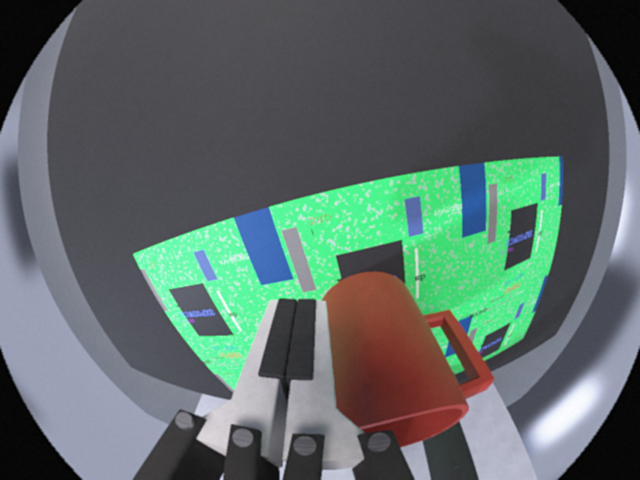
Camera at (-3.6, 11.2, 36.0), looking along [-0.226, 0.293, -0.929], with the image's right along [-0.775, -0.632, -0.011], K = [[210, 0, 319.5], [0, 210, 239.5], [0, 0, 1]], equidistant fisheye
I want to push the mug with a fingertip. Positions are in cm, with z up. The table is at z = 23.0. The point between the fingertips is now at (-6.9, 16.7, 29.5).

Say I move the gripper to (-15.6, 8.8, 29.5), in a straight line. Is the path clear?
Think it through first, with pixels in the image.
Path of the gripper's tip: (299, 322) to (512, 292)
Height above the table: 6.5 cm to 6.5 cm
Nothing is in the way.
Answer: Yes
